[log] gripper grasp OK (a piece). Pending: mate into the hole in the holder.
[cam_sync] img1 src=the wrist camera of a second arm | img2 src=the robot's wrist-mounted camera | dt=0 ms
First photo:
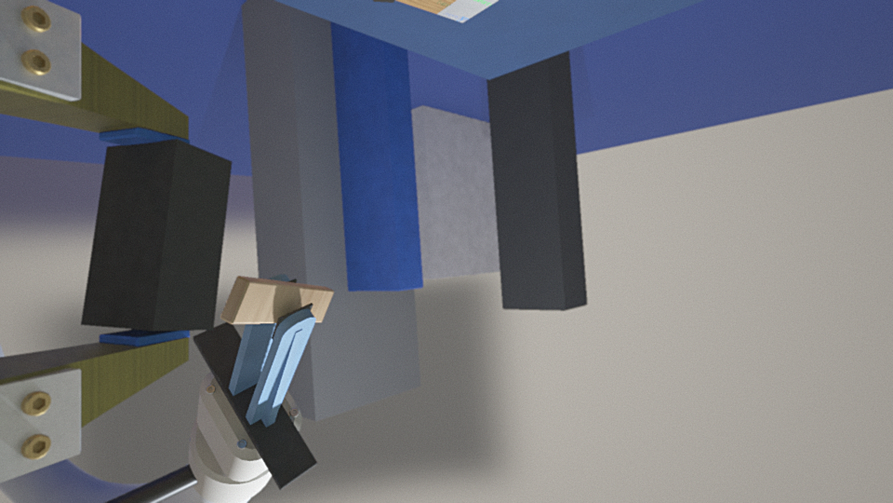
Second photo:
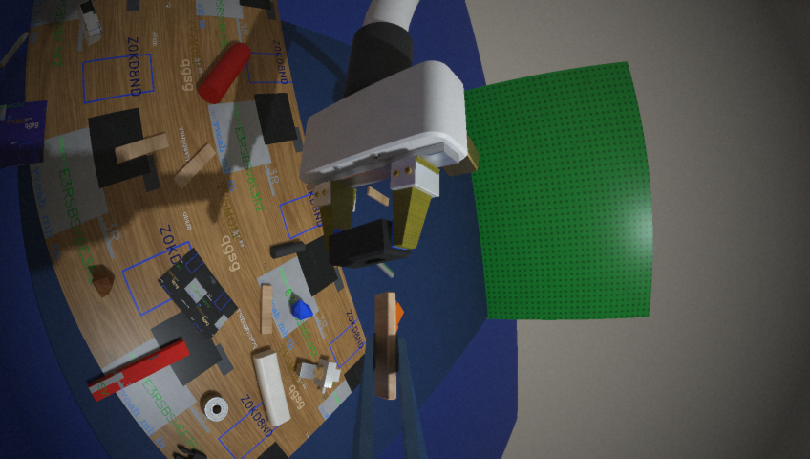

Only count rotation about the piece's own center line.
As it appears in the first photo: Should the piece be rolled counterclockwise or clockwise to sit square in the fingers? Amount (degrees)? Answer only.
Clockwise, 29°
